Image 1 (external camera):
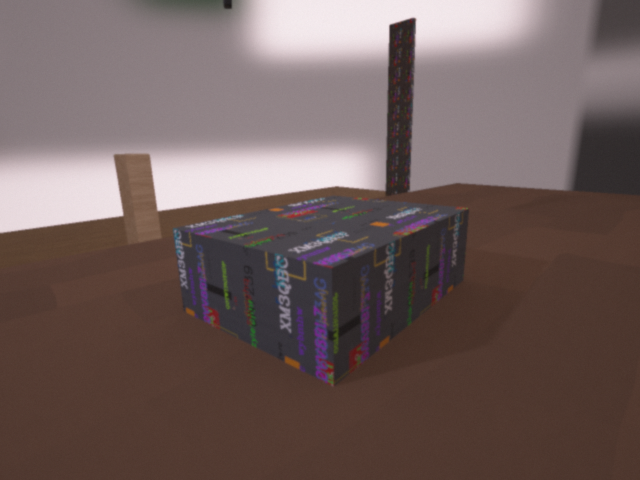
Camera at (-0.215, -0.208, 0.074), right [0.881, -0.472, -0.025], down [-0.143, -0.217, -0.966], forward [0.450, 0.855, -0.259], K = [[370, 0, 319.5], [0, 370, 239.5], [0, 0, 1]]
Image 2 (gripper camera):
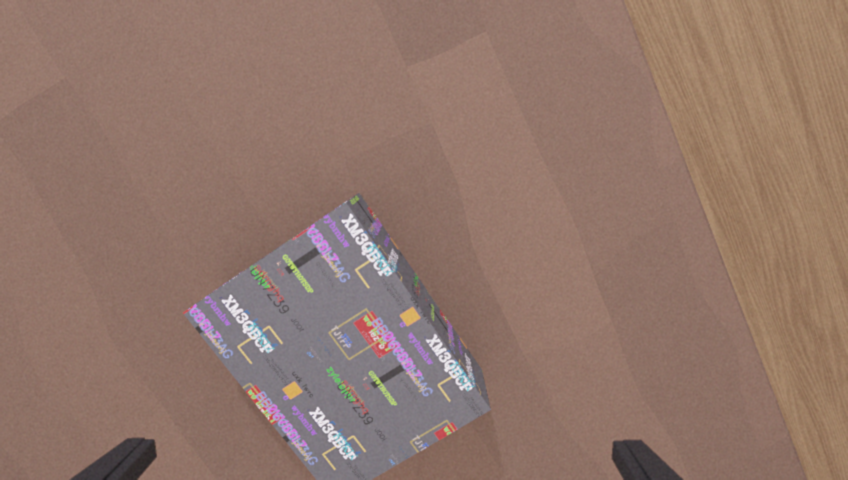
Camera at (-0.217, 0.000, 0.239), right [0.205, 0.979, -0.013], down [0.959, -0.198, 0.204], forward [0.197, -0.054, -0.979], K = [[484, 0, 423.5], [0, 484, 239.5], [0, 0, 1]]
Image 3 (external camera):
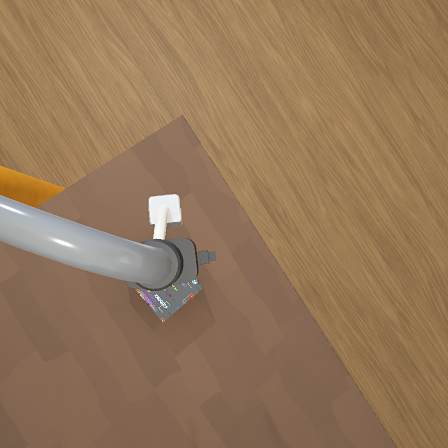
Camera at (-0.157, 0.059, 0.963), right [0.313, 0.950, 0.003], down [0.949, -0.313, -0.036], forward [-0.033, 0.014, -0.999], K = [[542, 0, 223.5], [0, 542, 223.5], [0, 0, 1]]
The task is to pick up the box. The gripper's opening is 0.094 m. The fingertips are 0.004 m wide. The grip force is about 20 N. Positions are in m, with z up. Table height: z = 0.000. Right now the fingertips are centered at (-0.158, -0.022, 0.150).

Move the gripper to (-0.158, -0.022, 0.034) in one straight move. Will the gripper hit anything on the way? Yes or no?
Yes

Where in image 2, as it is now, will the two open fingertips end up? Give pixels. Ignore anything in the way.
(301, 284) and (514, 284)

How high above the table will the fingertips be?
0.034 m

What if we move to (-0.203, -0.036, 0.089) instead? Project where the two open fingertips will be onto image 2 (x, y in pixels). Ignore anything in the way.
(177, 207) and (477, 206)

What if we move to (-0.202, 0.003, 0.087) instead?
(300, 185) and (601, 184)

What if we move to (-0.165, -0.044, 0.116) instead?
(142, 360) and (483, 360)

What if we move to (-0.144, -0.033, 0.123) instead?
(189, 437) and (540, 438)

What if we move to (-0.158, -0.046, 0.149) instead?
(52, 465) and (497, 467)

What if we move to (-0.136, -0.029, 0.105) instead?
(238, 422) and (543, 423)
